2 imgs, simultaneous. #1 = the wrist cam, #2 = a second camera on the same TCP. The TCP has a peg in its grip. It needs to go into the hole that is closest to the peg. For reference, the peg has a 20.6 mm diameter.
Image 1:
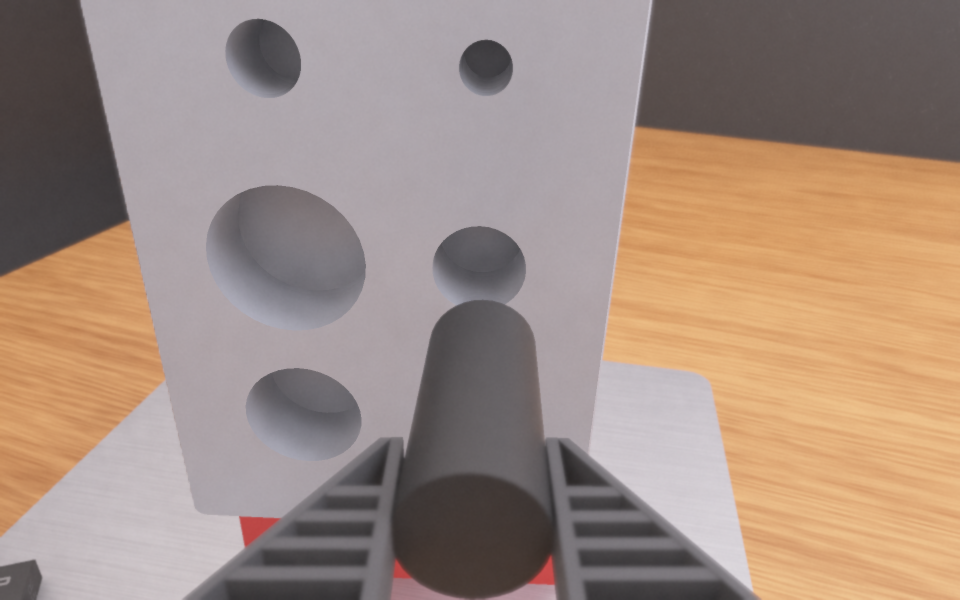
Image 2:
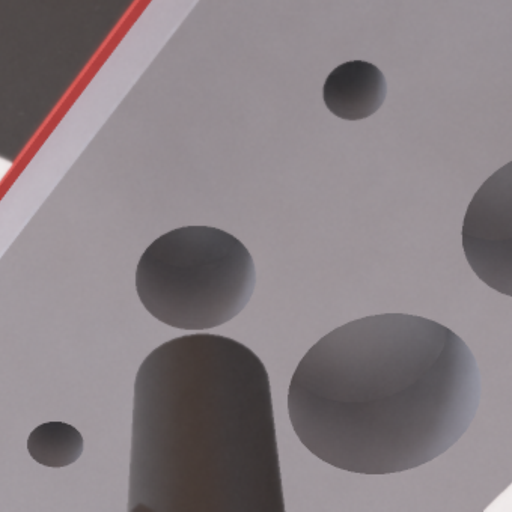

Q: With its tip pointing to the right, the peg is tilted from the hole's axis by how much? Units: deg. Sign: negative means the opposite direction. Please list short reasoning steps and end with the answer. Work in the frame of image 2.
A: Tip at x=201, y=388
20 mm back along its center line: x=205, y=491
If it were straight, that would be at x=211, y=485
The difference has a component of 6.4 px to the left
At about 7.48 px/mm, that's 6.4 / 7.48 = 0.9 mm
Its rear end leans asin(0.9 / 20) = 3° that way, so its tip points to the right
Answer: 3
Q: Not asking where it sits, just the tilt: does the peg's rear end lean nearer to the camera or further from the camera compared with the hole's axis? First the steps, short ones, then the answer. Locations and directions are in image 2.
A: If it were straight, the peg would be seen about 38° from end-on
It's seen about 41° from end-on
Its rear end leans 41 - 38 = 3° further from the camera, so its tip points nearer to the camera
Answer: further
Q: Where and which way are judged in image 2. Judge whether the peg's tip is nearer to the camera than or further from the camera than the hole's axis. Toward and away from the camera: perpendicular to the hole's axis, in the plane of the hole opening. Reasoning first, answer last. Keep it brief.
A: Image 2: tip at x=201, y=388, hole at x=195, y=278
Image 1: tip at x=482, y=348, hole at x=479, y=269
Let g be the gap along the axis, d the offset away from image 2's camera, and s the offset to the right in image 2
s ≈ -0.7 mm
In image 2 it looks 16.3 mm out along the axis: 0.54 g + 0.84 d = 16.3
In image 1 it looks 15.0 mm out along the axis: 0.43 g - 0.65 d + 0.62 s = 15.0
Solving: g = 33.1 mm, d = -1.9 mm
Answer: nearer
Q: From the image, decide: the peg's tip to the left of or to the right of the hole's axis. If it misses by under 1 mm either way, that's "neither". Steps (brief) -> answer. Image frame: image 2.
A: Tip at x=201, y=388, hole at x=195, y=278
Gap along the axis ≈ 33.2 mm
Pushed straight in, it lands at x=190, y=270
Its miss has a component of 4.0 px to the left
Scale that way ≈ 5.47 px/mm
Offset = 4.0 / 5.47 = 0.7 mm
Answer: neither
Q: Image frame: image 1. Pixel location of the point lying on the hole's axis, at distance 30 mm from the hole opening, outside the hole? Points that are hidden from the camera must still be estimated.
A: x=474, y=335
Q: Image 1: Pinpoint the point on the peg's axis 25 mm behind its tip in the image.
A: x=478, y=422
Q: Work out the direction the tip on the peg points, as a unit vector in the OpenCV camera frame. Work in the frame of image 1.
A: [0.02, -0.41, 0.91]
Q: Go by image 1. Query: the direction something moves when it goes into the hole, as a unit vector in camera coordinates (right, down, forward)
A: [0.03, -0.47, 0.88]
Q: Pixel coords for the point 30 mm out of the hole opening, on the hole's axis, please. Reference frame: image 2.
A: x=206, y=384
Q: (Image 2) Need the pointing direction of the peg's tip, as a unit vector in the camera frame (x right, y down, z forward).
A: [0.01, -0.39, 0.92]
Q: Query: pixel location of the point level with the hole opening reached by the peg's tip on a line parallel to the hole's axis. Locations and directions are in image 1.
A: x=486, y=273
